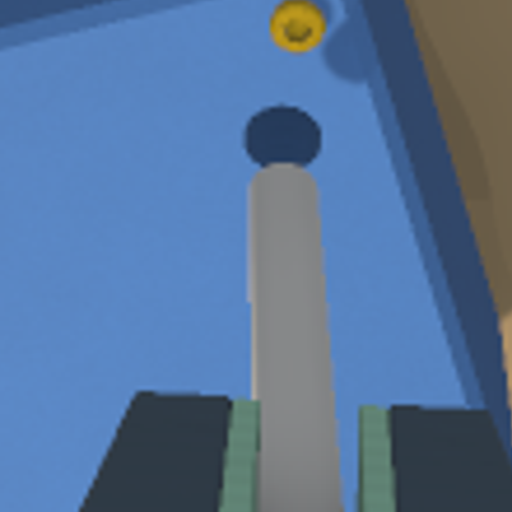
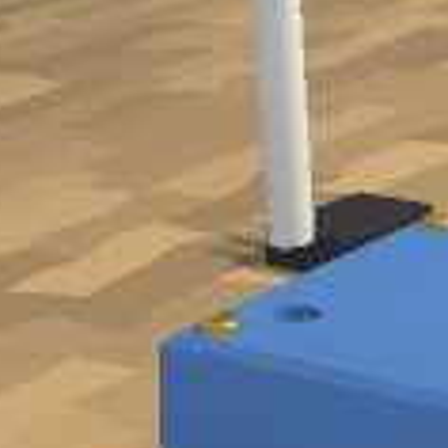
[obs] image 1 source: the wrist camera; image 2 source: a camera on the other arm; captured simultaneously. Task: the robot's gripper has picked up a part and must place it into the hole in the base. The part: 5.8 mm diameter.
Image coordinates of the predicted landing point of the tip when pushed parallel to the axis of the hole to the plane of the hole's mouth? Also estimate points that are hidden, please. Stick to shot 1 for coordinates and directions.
[284, 130]
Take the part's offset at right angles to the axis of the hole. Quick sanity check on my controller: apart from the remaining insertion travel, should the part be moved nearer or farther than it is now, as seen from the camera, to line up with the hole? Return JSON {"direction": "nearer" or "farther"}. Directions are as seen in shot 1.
{"direction": "farther"}
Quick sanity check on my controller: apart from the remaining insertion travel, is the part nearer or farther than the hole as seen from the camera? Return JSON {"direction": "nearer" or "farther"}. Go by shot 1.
{"direction": "nearer"}
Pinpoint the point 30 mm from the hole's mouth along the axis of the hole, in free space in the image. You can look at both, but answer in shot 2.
[301, 84]
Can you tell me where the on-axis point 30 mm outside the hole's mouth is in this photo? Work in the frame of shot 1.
[277, 348]
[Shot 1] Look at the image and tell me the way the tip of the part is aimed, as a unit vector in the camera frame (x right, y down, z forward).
[0.12, -0.40, 0.91]
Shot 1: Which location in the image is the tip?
[282, 193]
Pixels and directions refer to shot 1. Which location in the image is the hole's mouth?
[282, 139]
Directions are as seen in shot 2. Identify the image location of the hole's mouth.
[295, 313]
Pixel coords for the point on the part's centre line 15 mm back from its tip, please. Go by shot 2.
[283, 126]
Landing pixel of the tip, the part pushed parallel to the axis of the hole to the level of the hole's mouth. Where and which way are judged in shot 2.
[289, 314]
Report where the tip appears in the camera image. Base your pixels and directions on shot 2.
[291, 240]
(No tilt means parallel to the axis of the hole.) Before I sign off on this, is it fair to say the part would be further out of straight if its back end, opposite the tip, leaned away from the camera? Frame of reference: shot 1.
No
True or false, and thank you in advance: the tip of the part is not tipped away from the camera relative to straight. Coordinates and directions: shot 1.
False
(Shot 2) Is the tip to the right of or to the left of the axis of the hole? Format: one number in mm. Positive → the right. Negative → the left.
-1
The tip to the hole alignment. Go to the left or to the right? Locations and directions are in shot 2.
right
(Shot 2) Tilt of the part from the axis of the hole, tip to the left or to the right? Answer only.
right
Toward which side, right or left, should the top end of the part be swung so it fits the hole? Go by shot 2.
right
